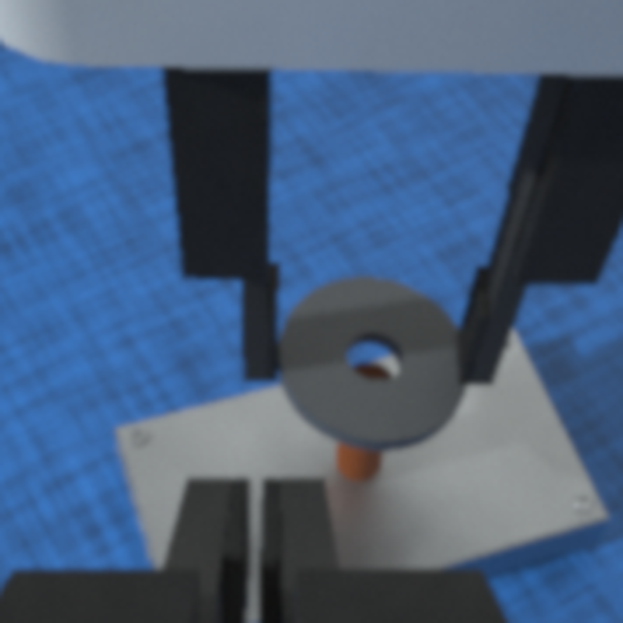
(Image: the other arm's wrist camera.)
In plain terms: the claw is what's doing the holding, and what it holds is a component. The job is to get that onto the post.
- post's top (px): x=370, y=378
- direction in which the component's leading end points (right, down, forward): [-0.12, 0.52, 0.85]
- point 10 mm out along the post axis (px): x=373, y=355
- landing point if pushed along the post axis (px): x=369, y=375
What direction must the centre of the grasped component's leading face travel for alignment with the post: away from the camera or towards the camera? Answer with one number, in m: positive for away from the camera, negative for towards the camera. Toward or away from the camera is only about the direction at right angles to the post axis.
-0.0007
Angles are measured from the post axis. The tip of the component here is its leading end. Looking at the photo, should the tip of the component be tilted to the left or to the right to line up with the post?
To the right.
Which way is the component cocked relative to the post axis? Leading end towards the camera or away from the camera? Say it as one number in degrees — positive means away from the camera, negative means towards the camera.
0.3
